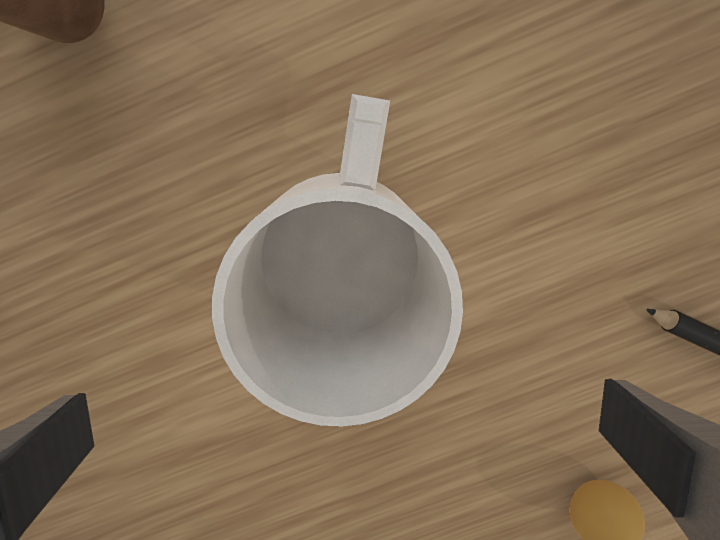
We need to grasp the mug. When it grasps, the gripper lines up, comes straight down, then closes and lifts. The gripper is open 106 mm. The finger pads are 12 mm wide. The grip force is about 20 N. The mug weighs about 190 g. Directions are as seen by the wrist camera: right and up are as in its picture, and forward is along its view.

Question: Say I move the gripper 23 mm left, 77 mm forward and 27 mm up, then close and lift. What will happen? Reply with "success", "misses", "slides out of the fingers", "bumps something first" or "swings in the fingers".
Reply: bumps something first

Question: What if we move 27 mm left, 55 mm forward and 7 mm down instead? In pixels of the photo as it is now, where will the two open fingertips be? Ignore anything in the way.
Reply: (102, 388) and (434, 379)

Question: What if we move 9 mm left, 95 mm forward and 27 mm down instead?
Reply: (198, 414) and (462, 407)

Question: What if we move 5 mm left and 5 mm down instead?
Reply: (66, 441) and (576, 426)

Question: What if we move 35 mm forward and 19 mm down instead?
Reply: (160, 447) and (539, 436)

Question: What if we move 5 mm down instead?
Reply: (91, 443) and (600, 428)

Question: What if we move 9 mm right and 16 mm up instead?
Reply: (136, 342) and (644, 329)

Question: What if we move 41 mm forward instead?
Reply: (169, 377) and (532, 367)
